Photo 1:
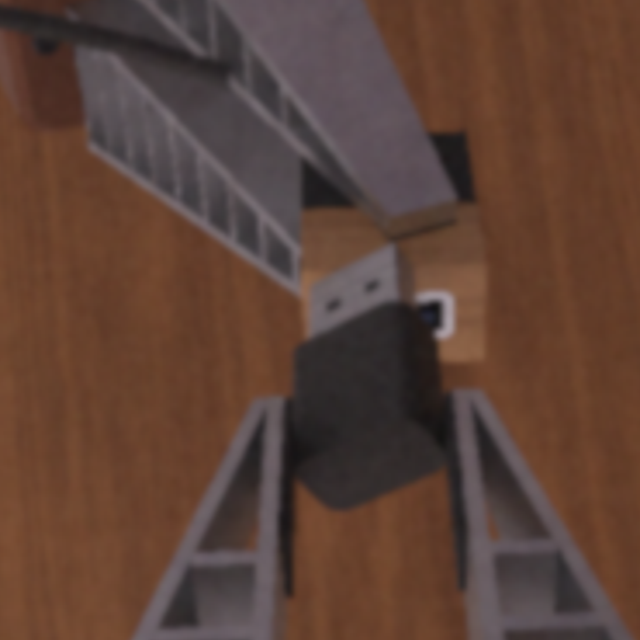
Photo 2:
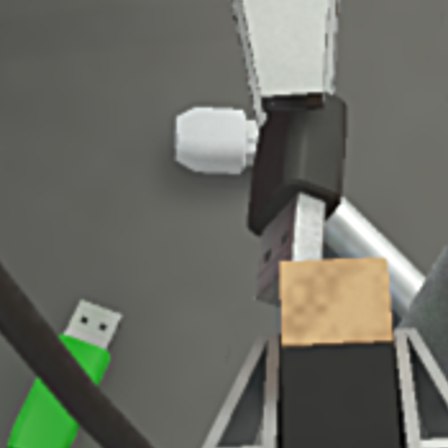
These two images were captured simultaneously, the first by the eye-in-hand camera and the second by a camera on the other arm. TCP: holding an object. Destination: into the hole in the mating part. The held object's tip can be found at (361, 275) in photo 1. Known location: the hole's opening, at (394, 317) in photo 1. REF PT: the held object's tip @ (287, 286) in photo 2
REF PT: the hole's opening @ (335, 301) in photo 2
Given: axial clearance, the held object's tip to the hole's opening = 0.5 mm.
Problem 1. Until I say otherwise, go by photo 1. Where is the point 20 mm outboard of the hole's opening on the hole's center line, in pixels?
(401, 426)
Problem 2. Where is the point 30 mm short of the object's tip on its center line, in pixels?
(371, 464)
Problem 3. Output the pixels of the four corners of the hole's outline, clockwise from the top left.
(342, 303), (445, 299), (444, 330), (344, 334)
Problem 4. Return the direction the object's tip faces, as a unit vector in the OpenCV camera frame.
[-0.04, -0.71, 0.70]
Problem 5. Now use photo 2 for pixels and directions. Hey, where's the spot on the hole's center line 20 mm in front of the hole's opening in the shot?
(331, 189)
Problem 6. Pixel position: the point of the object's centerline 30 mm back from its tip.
(301, 121)
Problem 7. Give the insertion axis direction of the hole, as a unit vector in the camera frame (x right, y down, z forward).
[0.03, 0.88, -0.47]
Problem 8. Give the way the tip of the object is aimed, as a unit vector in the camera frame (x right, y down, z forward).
[-0.06, 0.88, -0.48]
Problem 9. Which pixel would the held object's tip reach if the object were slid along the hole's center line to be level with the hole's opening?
(287, 289)
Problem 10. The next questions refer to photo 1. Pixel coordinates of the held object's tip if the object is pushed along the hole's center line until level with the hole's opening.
(361, 272)
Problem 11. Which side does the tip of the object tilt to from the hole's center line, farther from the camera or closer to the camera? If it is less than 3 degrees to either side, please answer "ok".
closer
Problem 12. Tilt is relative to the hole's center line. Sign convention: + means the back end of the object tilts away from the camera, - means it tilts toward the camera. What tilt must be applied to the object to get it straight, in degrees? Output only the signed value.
-5.2
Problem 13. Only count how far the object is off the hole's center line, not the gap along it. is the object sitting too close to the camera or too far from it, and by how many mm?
too close to the camera, 7 mm
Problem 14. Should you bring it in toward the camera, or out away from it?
Out away from it
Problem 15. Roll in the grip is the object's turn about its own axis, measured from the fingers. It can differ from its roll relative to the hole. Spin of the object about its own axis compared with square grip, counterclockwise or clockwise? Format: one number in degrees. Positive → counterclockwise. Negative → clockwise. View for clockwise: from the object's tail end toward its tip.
30.5
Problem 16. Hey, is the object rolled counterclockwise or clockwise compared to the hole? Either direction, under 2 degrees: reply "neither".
counterclockwise
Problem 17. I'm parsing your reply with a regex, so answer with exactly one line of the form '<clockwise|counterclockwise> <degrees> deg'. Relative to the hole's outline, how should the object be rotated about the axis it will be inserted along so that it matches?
clockwise 30.5 deg
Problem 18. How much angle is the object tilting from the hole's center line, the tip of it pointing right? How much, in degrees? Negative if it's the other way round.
-0.3
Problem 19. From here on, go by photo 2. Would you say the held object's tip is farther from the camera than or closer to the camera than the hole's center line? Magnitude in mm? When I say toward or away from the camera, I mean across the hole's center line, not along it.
closer, 4 mm
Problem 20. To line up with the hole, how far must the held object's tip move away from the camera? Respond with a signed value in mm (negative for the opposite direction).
4
